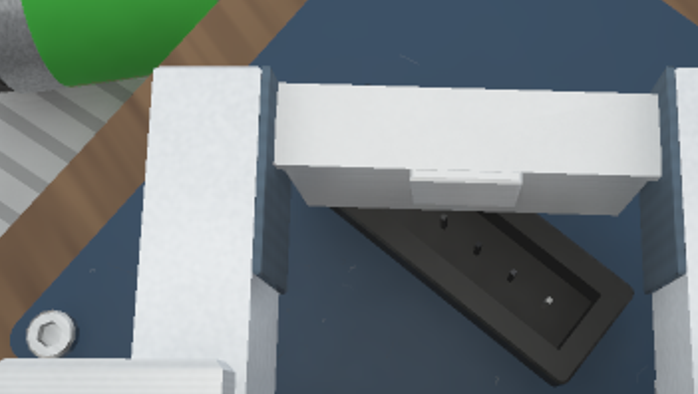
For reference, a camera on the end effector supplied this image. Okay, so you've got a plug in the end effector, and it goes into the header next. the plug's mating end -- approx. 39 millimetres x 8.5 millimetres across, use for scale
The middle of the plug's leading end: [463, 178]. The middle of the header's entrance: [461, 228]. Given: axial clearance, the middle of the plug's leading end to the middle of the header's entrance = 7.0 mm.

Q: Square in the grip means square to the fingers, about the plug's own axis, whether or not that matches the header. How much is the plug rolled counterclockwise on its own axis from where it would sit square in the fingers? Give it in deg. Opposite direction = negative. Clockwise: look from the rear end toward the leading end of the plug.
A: -2
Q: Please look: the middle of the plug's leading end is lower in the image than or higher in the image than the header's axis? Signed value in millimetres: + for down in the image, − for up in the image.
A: -5.1
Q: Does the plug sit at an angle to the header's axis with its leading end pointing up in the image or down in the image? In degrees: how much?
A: 0 degrees
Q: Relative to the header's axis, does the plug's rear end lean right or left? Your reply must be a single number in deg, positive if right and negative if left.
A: 0
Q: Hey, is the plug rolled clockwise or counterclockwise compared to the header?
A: Counterclockwise
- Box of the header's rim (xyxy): [325, 113, 601, 350]
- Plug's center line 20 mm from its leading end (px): [467, 132]
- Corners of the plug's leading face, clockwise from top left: [312, 141], [616, 151], [617, 216], [308, 206]
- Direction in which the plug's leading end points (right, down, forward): [0.00, 0.22, 0.97]
